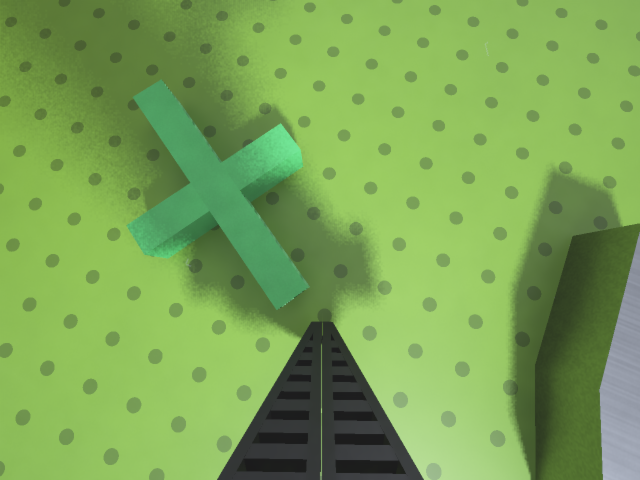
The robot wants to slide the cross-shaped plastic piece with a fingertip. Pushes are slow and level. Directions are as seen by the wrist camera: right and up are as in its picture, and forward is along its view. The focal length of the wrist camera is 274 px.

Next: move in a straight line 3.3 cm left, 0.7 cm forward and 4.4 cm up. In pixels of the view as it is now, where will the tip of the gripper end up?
(252, 239)

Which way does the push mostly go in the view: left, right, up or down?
up

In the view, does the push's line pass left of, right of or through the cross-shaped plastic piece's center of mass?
Through it

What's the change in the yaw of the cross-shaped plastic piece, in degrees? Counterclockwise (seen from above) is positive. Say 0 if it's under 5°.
0

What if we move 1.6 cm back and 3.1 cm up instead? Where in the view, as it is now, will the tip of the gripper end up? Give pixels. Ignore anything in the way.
(322, 270)
